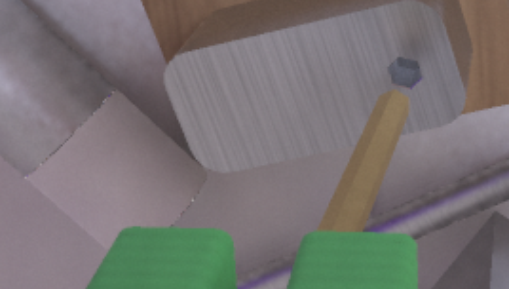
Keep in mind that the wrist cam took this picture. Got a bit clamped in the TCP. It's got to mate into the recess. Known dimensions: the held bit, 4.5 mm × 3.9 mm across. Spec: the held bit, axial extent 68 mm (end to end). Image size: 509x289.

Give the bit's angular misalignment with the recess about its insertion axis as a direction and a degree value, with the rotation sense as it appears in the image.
clockwise 16 deg
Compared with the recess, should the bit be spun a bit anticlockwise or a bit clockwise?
anticlockwise
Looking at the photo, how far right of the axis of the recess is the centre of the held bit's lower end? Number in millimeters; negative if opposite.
-0.2
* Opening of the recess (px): (404, 73)
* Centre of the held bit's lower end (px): (394, 103)
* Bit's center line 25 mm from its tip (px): (344, 219)
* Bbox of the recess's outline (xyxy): [388, 58, 421, 88]
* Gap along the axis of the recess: 7.5 mm
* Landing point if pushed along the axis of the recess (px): (402, 75)
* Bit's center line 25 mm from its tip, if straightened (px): (359, 223)
